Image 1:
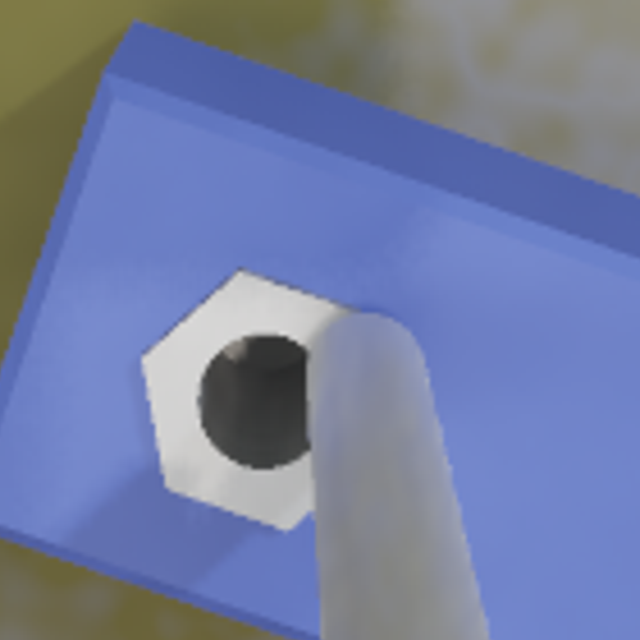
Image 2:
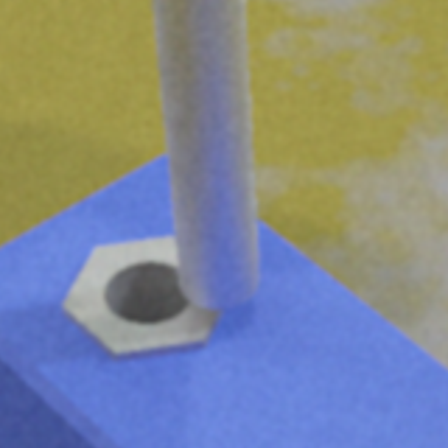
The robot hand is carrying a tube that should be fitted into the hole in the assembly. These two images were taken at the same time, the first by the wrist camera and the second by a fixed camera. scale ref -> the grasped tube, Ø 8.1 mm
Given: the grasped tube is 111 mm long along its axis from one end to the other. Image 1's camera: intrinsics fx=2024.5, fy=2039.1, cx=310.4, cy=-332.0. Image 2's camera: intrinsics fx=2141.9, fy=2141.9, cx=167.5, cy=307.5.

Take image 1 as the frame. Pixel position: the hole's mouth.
(264, 401)
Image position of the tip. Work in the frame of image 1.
(365, 373)
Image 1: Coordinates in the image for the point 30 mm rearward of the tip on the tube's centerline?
(393, 563)
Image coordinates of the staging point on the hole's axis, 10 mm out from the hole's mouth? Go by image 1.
(262, 449)
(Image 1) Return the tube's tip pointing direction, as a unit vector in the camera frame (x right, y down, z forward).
[-0.02, 0.01, 1.00]
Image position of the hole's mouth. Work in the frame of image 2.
(148, 292)
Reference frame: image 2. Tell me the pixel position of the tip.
(219, 279)
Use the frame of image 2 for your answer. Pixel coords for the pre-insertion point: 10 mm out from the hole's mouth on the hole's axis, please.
(142, 220)
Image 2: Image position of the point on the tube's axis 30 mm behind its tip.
(202, 51)
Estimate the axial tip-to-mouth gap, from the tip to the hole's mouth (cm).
0.3 cm
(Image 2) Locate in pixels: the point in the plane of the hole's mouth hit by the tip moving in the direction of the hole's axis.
(220, 299)
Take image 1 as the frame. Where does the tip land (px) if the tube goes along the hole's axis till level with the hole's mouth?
(363, 360)
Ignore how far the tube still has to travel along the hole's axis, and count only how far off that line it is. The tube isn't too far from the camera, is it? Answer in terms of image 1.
No, it isn't.
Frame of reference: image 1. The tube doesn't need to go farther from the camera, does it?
Yes, it does.
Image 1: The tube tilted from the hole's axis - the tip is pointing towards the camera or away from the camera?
Towards
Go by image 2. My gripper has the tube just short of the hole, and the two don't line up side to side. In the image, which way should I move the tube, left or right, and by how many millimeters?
Left, 7 mm
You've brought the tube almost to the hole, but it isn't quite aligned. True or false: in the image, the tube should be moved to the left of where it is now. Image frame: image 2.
True
